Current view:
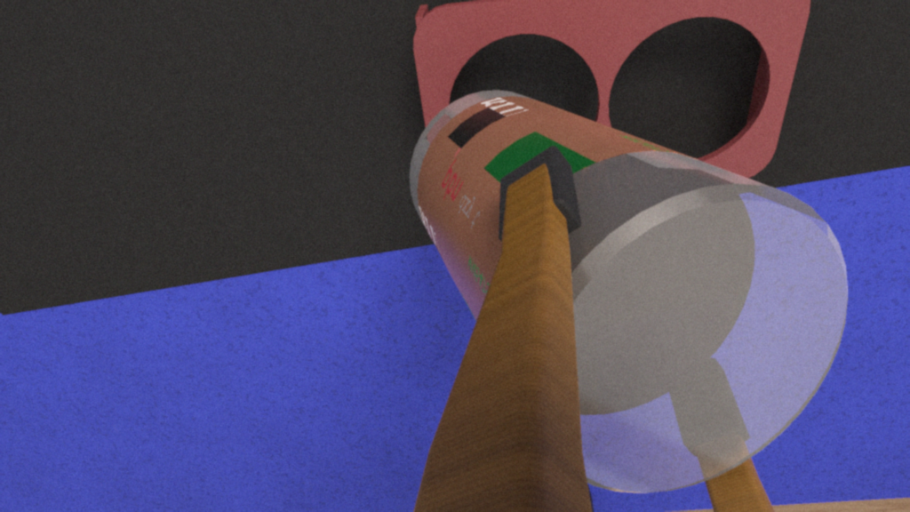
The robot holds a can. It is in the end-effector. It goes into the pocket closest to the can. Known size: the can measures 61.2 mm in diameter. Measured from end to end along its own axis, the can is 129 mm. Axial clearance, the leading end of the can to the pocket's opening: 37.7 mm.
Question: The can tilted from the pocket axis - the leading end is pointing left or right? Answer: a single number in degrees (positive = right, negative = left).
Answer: -18

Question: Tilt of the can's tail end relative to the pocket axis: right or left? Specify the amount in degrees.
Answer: Right, 18 degrees

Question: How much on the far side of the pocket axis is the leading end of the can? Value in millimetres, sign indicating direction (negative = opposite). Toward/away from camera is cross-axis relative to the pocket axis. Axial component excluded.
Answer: 8.3

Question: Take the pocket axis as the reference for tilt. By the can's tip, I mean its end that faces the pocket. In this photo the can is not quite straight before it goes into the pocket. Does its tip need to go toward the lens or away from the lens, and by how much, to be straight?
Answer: Toward the lens, 13°

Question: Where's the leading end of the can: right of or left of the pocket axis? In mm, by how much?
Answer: Left, 13.8 mm

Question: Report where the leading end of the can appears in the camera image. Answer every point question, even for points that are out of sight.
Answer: (489,174)

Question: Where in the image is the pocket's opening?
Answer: (523,111)

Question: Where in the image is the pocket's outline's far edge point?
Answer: (523,177)

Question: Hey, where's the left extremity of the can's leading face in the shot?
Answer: (414,183)

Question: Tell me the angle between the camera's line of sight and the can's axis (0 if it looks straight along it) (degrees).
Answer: 22 degrees

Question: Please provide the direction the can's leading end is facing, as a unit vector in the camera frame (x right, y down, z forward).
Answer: [-0.23, -0.38, 0.89]

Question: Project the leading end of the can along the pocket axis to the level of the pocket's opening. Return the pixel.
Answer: (491,131)
